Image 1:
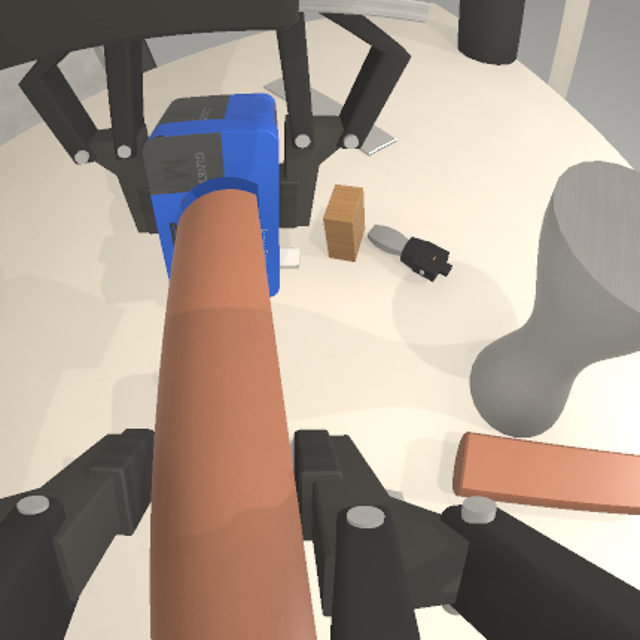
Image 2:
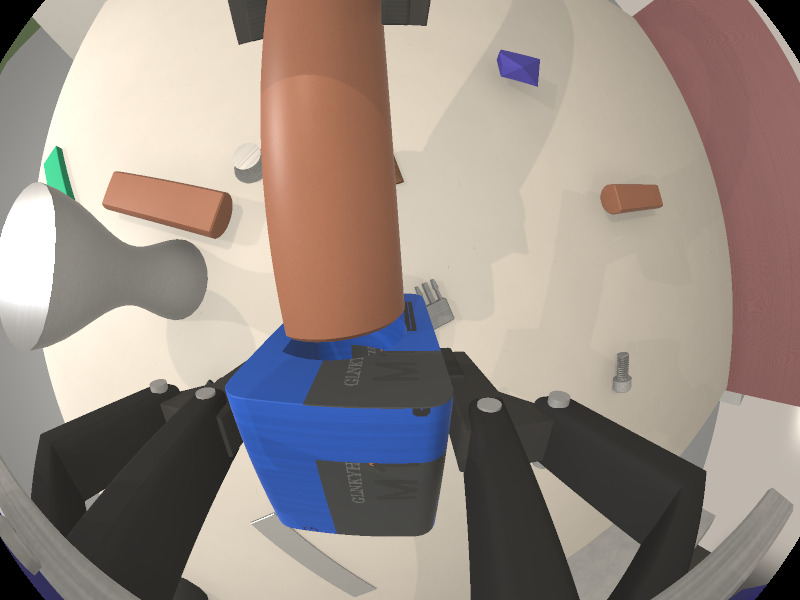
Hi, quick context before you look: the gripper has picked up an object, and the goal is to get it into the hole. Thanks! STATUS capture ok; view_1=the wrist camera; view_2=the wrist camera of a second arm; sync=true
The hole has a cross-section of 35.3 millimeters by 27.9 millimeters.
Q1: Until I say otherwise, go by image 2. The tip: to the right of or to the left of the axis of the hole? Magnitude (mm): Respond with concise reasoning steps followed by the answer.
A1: Tip at [338, 315], hole at [338, 328]
Gap along the axis ≈ 2.7 mm
Pushed straight in, it lands at [339, 325]
Its miss has a component of 1.5 px to the right
Scale that way ≈ 3.8 px/mm
Offset = 1.5 / 3.8 = 0.4 mm
Answer: 0.4 mm right
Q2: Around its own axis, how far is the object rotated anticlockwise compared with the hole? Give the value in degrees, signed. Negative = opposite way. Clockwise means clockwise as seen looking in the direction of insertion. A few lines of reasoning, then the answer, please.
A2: Across its tip, its midline runs from [294, 318] to [385, 311]
Matched to the hole, that would run from [295, 318] to [385, 312]
So it's rolled about 2° anticlockwise
Answer: 2
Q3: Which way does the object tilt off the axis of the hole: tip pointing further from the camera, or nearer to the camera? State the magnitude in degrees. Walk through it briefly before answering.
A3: Tip at [338, 315]
50 mm back along its center line: [320, 121]
If it were straight, that would be at [335, 121]
The difference has a component of 0.2 px nearer to the camera
At about 1.26 px/mm, that's 0.2 / 1.26 = 0.2 mm
Its rear end leans asin(0.2 / 50) = 0° that way
Answer: 0 degrees
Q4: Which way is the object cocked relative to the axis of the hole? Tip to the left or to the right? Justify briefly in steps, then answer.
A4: Tip at [338, 315]
50 mm back along its center line: [320, 121]
If it were straight, that would be at [335, 121]
The difference has a component of 15.6 px to the left
At about 4.04 px/mm, that's 15.6 / 4.04 = 3.9 mm
Its rear end leans asin(3.9 / 50) = 4° that way, so its tip points to the right
Answer: right
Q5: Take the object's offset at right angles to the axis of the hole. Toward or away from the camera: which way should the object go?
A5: Toward the camera
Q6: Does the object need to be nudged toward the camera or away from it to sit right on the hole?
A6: Toward it
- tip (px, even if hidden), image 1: [229, 233]
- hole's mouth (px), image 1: [228, 223]
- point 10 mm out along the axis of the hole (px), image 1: [226, 240]
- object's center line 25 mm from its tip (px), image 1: [230, 280]
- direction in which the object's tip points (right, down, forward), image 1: [-0.11, -0.76, 0.65]
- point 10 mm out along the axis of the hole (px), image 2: [335, 290]
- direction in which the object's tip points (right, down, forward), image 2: [0.07, 0.95, 0.30]
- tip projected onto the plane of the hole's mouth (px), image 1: [229, 229]
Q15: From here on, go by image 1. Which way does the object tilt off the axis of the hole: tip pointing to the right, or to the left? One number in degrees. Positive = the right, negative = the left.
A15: -4
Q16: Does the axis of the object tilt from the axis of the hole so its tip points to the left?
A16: yes
